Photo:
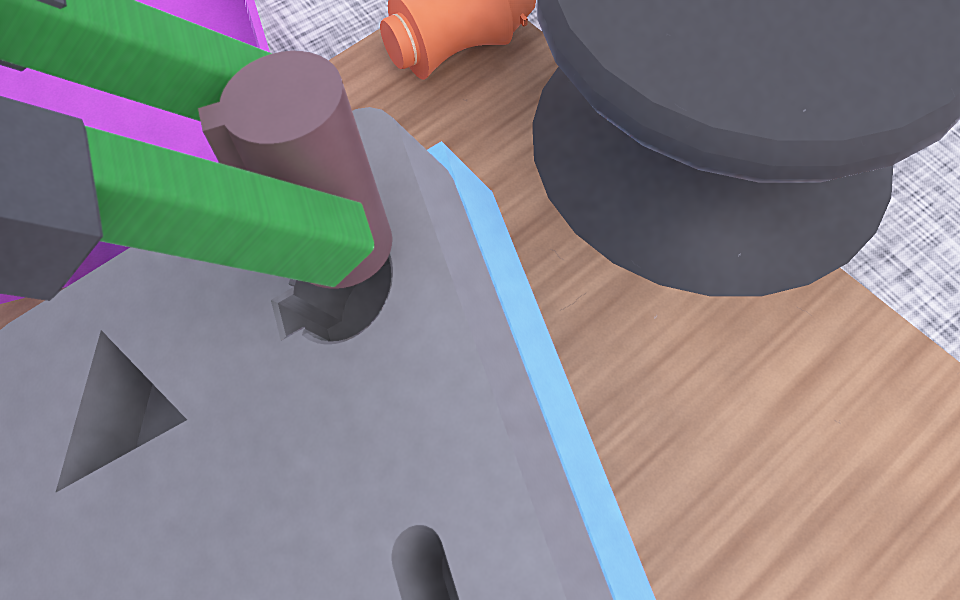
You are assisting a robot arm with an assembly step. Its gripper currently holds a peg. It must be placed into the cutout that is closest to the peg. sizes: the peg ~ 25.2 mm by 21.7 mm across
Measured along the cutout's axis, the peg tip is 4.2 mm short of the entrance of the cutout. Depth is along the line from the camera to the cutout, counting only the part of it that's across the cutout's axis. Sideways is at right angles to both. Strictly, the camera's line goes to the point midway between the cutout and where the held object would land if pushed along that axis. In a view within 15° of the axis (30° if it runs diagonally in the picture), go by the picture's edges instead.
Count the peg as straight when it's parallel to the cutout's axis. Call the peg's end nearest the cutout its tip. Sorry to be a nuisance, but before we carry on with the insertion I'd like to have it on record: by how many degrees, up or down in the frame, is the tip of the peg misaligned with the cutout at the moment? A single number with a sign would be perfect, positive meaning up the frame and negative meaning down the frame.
-20°

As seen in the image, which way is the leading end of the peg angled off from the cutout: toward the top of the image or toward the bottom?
bottom

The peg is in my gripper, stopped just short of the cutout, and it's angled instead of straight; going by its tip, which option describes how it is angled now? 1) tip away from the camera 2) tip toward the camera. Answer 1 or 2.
1

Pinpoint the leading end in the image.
(341, 245)

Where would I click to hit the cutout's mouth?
(338, 284)

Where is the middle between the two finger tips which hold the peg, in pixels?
(326, 175)

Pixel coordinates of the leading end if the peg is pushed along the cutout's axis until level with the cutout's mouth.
(352, 252)

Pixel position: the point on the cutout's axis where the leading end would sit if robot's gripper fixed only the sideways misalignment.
(327, 277)
